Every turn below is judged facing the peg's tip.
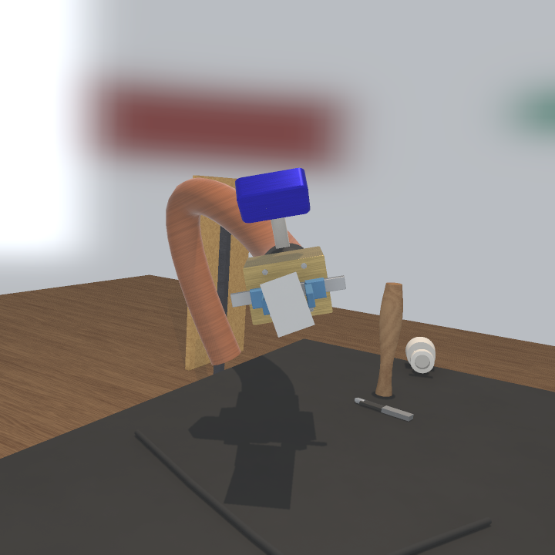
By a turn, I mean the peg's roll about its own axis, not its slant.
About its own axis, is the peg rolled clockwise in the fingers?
no
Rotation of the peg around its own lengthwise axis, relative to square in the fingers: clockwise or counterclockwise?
counterclockwise
